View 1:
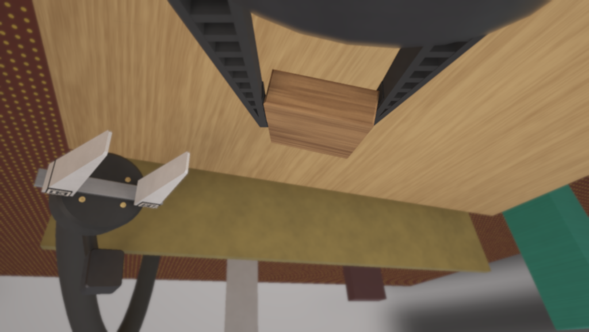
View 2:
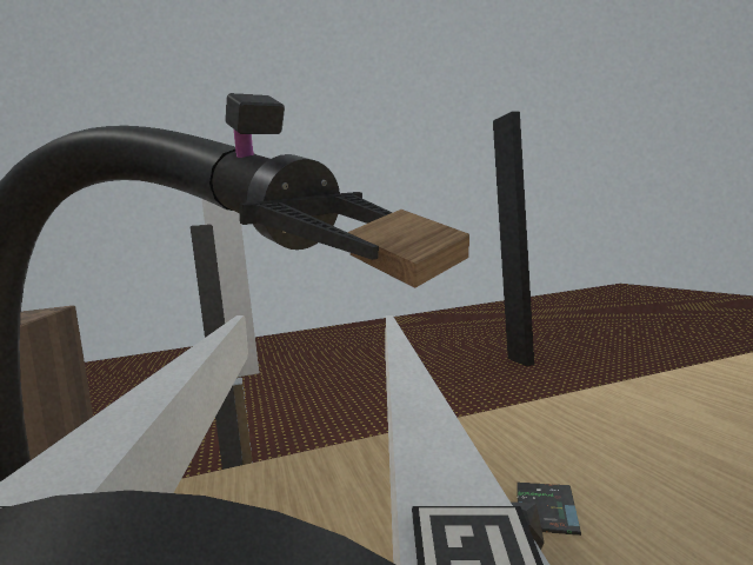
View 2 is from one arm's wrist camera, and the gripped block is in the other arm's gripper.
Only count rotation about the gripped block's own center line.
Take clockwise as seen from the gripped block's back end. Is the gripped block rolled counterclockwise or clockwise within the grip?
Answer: Clockwise
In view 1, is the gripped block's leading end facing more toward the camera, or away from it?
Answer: Away
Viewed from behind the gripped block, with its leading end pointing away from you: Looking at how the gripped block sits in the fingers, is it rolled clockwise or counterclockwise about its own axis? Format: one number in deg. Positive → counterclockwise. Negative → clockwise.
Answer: -12.5
